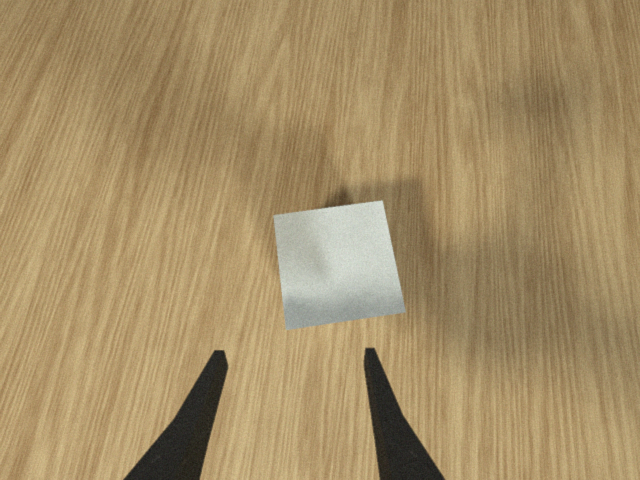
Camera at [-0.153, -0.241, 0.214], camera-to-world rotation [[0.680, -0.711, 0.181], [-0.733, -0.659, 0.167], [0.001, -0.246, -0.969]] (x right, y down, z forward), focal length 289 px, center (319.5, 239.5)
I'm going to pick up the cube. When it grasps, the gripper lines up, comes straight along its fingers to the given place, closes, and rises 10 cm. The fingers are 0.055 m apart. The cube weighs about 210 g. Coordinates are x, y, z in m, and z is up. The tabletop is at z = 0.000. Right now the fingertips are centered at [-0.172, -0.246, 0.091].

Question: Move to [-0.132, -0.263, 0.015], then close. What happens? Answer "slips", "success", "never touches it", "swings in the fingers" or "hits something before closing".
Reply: hits something before closing
